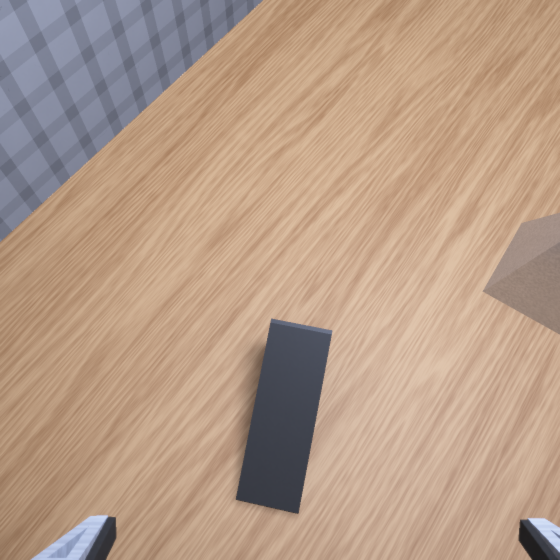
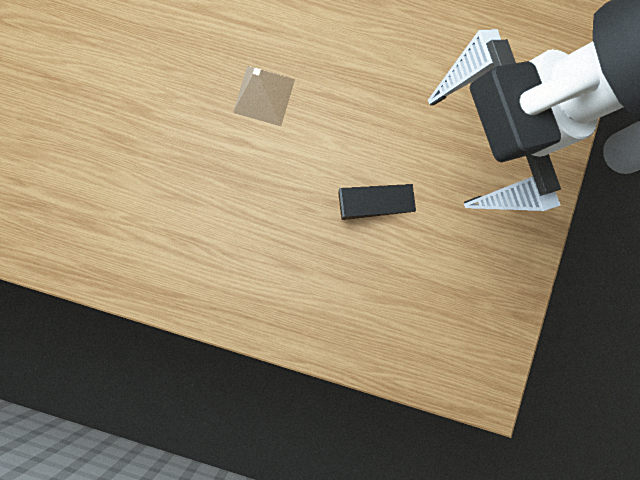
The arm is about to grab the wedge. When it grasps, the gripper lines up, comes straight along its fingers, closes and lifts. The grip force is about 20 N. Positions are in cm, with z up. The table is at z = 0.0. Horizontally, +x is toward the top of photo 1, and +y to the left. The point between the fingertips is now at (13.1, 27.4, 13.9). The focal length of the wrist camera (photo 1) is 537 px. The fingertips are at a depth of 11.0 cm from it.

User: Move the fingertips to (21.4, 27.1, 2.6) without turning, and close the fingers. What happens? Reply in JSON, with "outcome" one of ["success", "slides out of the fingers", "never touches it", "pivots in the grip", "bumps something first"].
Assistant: {"outcome": "success"}

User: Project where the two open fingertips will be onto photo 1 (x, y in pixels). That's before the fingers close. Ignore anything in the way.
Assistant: (215, 336) and (392, 337)

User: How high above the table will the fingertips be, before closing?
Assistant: 2.6 cm

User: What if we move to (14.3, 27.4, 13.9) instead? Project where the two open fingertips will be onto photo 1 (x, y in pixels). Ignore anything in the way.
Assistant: (124, 467) and (507, 469)

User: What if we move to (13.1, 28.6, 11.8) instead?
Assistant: (90, 529) and (432, 531)
